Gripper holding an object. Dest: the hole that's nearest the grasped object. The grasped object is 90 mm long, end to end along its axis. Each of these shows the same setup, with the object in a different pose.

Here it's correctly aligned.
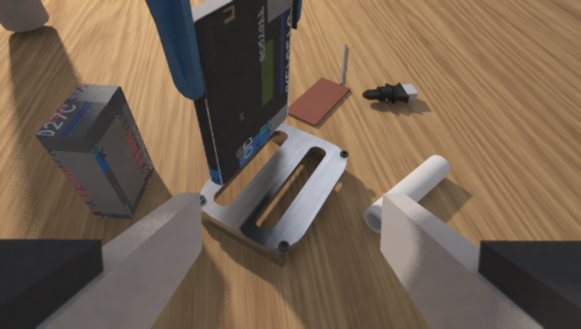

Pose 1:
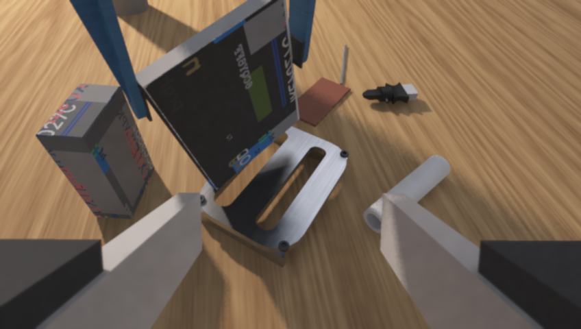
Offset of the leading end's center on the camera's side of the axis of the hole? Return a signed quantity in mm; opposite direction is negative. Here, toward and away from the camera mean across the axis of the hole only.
-3.1
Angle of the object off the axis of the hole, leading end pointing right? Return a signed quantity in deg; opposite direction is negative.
9
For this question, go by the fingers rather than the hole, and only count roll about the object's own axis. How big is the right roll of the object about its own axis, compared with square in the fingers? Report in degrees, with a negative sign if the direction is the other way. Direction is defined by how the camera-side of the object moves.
7
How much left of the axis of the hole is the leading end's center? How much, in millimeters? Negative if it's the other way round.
-1.5
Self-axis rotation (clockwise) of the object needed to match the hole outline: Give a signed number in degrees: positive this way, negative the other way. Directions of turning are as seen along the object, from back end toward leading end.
-16
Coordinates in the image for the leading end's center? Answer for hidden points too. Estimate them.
[255, 149]
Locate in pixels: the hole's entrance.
[254, 164]
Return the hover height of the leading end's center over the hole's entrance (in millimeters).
10.3 mm

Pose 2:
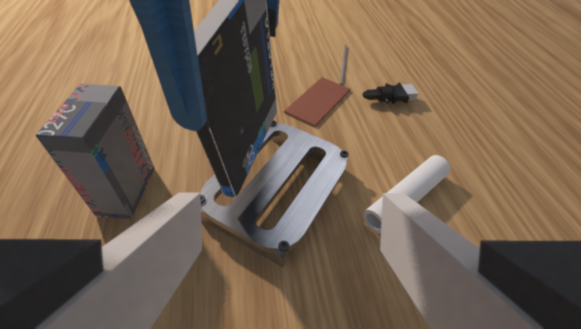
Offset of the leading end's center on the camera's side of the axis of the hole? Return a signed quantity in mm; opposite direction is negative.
-0.2
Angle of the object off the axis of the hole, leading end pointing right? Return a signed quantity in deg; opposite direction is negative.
5
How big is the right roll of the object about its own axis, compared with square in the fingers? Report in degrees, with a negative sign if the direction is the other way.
0
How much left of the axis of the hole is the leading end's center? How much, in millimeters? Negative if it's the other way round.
0.3
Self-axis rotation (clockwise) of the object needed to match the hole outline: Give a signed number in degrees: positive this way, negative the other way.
12
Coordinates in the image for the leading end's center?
[252, 148]
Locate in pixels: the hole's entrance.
[254, 164]
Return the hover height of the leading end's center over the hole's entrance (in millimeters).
14.1 mm

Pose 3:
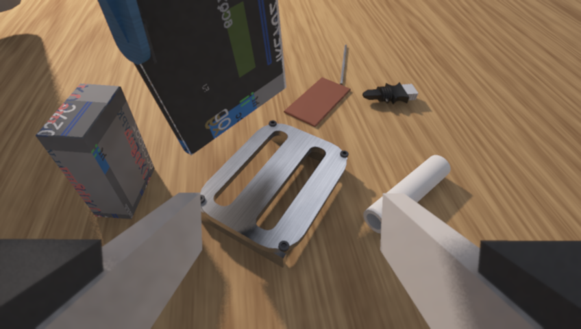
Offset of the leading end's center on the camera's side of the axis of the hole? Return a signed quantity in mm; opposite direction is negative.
-5.6
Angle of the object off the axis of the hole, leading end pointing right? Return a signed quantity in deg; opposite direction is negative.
7
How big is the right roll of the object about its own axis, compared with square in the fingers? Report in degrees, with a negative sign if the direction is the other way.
-16
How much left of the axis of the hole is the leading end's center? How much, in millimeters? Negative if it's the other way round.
7.6
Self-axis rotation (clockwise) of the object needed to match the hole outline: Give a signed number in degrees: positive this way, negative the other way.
-16
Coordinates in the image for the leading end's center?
[237, 116]
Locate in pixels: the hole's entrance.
[254, 164]
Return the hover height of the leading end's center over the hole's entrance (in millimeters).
36.0 mm
